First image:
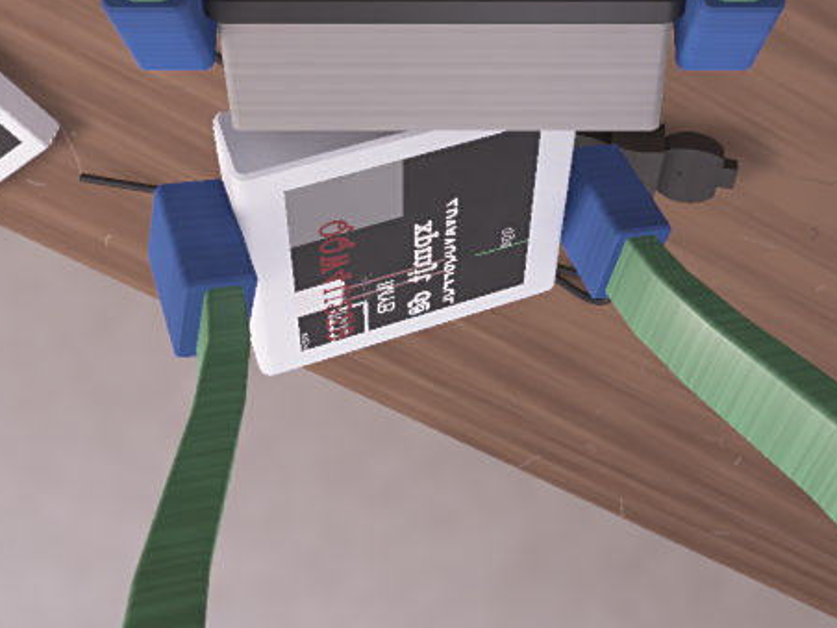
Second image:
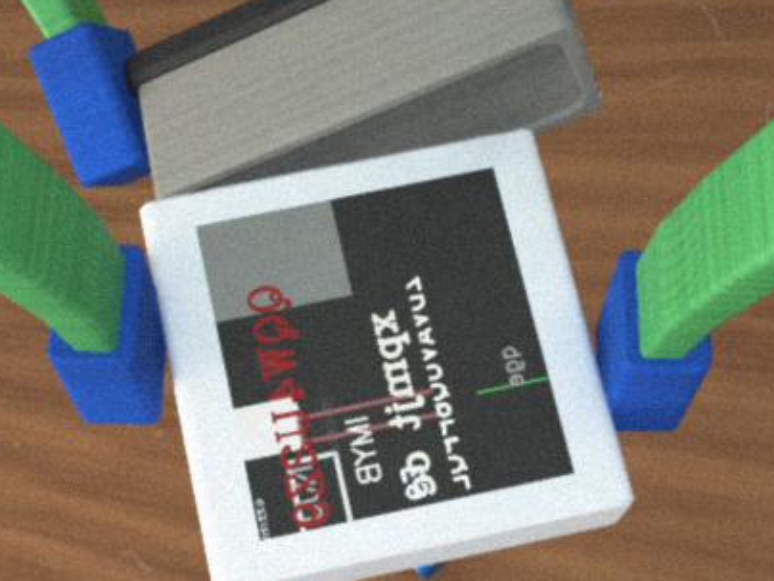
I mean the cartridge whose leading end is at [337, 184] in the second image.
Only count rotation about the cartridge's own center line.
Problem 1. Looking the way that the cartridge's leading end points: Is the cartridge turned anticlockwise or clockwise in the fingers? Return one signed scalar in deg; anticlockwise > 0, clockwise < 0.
-1.5

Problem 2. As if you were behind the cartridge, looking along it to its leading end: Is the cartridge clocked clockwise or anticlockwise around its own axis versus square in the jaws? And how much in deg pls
1.5° clockwise
